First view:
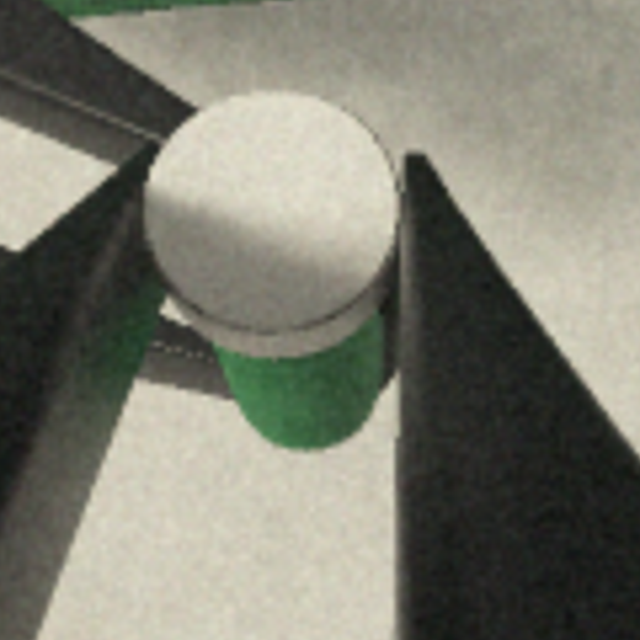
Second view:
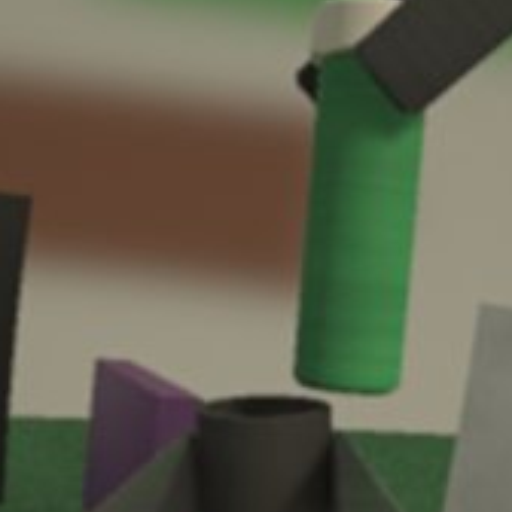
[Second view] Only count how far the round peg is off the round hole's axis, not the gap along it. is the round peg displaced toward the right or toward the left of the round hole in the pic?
toward the right

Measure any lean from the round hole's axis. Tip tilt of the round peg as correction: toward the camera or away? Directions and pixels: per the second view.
As correction, the tip should be tilted 2° away from the camera.

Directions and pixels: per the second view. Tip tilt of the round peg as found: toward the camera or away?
As found, the tip is tilted 2° toward the camera.

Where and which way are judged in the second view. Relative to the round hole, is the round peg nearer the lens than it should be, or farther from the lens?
Farther

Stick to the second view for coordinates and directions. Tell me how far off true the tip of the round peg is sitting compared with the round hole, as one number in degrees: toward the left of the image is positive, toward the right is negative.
5°
